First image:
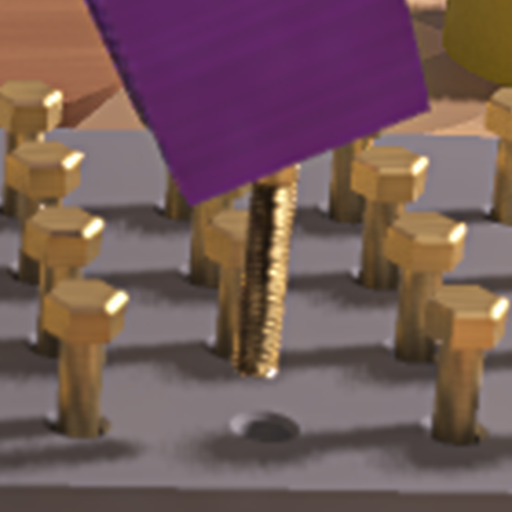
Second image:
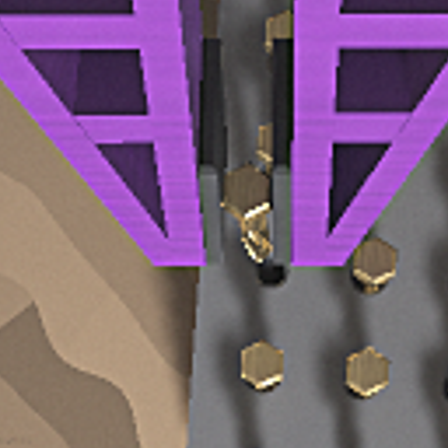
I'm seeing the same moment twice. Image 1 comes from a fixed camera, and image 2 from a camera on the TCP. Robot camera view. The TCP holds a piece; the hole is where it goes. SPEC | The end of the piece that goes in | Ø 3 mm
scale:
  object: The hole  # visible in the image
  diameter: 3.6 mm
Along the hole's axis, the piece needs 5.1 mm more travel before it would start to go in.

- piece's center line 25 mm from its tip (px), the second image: [247, 192]
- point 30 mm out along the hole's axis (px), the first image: [300, 8]
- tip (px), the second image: [258, 248]
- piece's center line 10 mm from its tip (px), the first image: [268, 231]
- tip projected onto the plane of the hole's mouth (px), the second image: [259, 257]
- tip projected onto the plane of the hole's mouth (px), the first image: [248, 436]
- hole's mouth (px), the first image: [265, 426]
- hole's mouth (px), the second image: [271, 270]
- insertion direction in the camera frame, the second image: [0.01, 0.04, 1.00]
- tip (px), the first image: [253, 368]
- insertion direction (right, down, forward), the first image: [-0.01, 0.95, 0.32]
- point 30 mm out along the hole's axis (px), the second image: [268, 204]
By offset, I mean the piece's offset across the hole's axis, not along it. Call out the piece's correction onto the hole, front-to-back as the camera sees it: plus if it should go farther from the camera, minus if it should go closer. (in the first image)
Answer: +2 mm
